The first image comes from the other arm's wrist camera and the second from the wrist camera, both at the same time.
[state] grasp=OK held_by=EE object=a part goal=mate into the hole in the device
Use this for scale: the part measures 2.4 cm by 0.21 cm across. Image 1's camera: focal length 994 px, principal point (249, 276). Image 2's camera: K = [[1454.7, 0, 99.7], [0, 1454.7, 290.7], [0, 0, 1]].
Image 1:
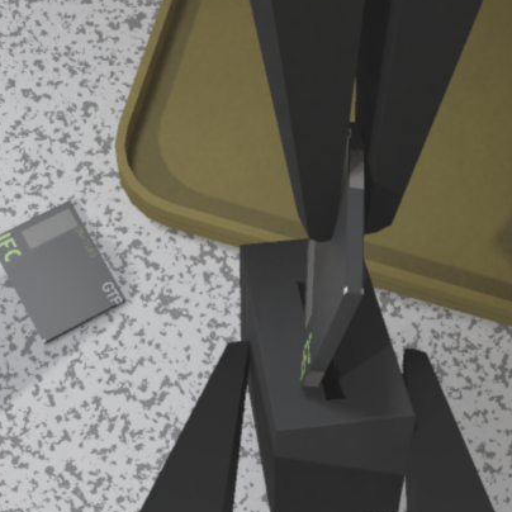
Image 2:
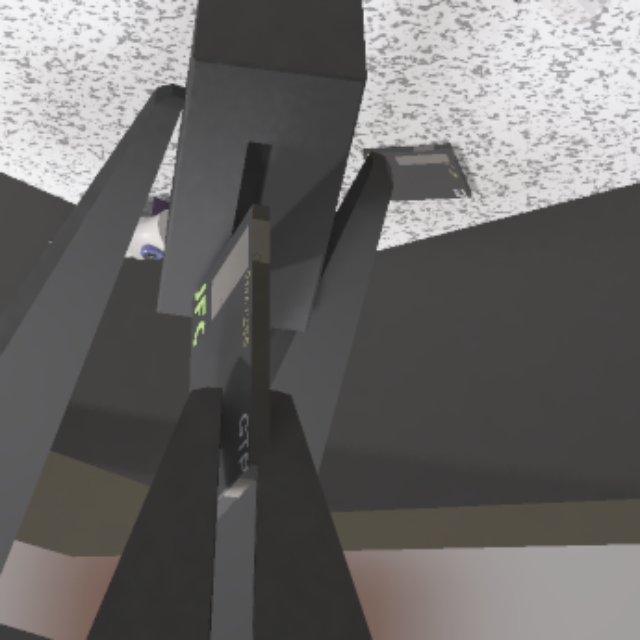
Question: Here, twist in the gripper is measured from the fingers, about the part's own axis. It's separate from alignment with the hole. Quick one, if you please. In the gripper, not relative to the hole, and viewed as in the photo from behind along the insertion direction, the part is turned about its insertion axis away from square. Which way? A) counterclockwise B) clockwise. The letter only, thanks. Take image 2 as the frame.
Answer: B
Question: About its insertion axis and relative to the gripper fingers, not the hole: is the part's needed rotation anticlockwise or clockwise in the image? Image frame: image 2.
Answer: anticlockwise
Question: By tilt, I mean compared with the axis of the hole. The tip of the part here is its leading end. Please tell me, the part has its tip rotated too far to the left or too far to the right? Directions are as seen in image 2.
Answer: Too far to the left.
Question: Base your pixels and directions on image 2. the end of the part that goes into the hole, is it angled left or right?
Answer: left
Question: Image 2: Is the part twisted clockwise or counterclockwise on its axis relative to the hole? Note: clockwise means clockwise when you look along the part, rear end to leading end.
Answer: Clockwise
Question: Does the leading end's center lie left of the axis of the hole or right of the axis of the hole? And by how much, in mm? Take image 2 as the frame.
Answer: 2 mm left
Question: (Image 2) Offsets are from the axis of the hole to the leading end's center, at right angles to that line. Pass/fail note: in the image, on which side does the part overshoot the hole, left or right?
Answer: Left
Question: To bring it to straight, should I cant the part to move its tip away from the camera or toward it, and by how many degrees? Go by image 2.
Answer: Tip away from the camera, 20°
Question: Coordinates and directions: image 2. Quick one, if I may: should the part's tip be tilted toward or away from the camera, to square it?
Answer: Away
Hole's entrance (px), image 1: (320, 336)
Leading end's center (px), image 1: (310, 315)
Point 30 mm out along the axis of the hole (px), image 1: (330, 180)
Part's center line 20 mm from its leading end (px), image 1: (336, 251)
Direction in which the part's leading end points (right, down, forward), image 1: [-0.11, 0.45, 0.89]
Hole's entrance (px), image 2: (245, 225)
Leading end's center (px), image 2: (229, 254)
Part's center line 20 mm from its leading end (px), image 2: (226, 404)
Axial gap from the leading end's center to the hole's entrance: 5 mm
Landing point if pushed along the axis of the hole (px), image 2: (230, 227)
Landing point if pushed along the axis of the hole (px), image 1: (309, 340)
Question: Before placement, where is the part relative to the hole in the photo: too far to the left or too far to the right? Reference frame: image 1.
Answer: It's too far to the left.
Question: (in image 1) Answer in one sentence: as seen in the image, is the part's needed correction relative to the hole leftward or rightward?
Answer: Its needed correction is rightward.
